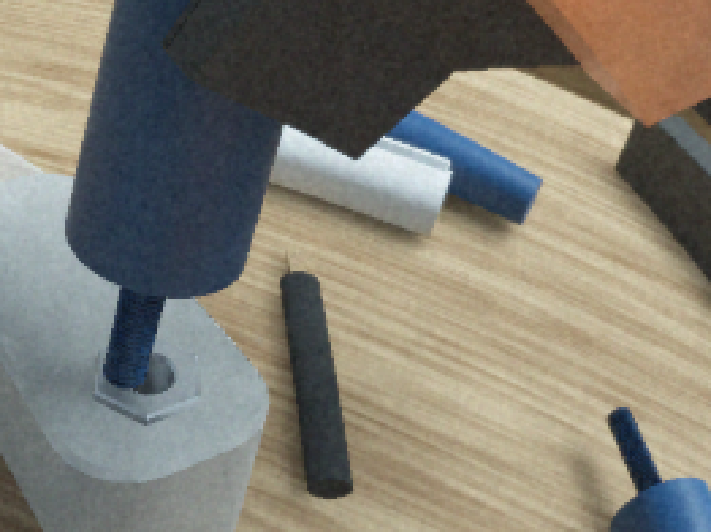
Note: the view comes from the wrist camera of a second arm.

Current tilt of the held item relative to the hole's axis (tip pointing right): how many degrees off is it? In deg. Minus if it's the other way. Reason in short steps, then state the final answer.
Tip at (123, 374)
30 mm back along its center line: (167, 192)
If it were straight, that would be at (133, 188)
The difference has a component of 34.3 px right
At about 9.02 px/mm, that's 34.3 / 9.02 = 3.8 mm
Its rear end leans asin(3.8 / 30) = 7° that way, so its tip points left
Final answer: -7

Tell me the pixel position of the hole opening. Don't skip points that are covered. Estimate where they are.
(147, 372)

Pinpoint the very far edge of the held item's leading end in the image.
(124, 359)

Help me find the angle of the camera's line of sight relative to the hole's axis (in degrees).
44

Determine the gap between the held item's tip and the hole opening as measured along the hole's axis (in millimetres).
0.8

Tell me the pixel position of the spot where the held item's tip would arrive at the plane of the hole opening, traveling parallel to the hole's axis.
(123, 378)

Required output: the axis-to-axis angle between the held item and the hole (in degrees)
7
